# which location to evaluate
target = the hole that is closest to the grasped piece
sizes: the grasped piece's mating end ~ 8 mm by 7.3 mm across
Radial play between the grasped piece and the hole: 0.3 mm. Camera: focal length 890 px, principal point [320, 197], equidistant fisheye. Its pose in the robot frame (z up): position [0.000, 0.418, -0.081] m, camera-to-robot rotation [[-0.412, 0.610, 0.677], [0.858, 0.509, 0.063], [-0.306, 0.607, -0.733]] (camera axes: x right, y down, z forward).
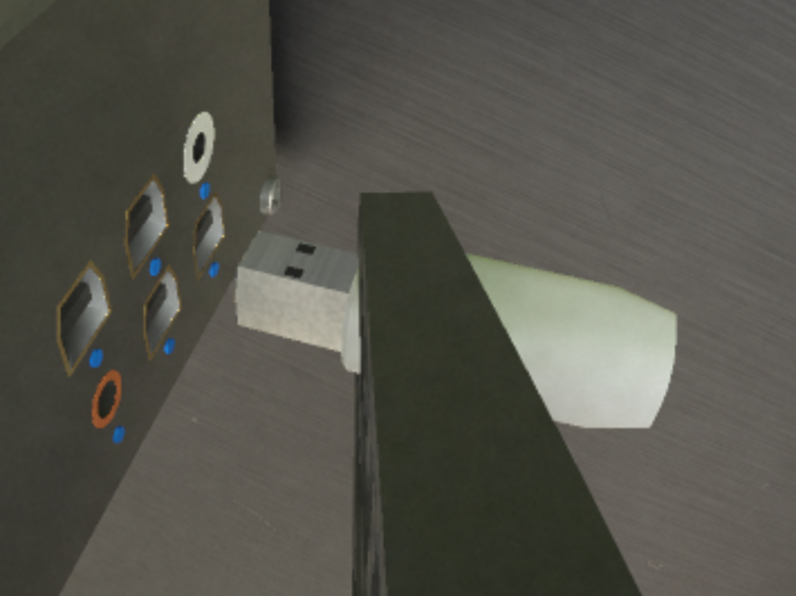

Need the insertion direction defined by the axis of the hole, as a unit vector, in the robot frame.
[0.44, -0.90, 0.00]

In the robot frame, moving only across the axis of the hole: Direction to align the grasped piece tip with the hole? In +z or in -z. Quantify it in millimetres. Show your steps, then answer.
Move down in the image ≈ -2.8 mm, along [0.62, 0.30, 0.72]
Move away from the camera ≈ 2.2 mm, along [0.65, 0.31, -0.69]
z: -2.8 × 0.72 + 2.2 × -0.69 = -3.5 mm
=> -z, 3.5 mm

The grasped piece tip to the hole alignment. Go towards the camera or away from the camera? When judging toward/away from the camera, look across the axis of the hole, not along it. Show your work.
Tip at [248, 273], hole at [145, 222]
Gap along the axis ≈ 13.6 mm
Pushed straight in, it lands at [132, 245]
Its miss has a component of 8.3 px towards the camera
Scale that way ≈ 3.81 px/mm
Offset = 8.3 / 3.81 = 2.2 mm
=> away

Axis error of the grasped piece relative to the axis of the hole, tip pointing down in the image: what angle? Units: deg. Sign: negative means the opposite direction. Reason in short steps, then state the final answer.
Tip at [248, 273]
30 mm back along its center line: [535, 342]
If it were straight, that would be at [536, 336]
The difference has a component of 5.7 px down in the image
At about 10.22 px/mm, that's 5.7 / 10.22 = 0.6 mm
Its tail end leans asin(0.6 / 30) = 1° that way, so its tip points up in the image
=> -1

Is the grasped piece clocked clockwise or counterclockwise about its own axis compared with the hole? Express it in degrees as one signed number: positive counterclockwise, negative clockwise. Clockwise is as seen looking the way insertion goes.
0

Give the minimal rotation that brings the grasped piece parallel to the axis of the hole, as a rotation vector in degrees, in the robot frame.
[-1, 0, 1]
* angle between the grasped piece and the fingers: 71°
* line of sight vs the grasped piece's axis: 73°
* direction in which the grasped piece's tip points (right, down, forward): [-0.95, -0.21, 0.24]
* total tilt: 1°
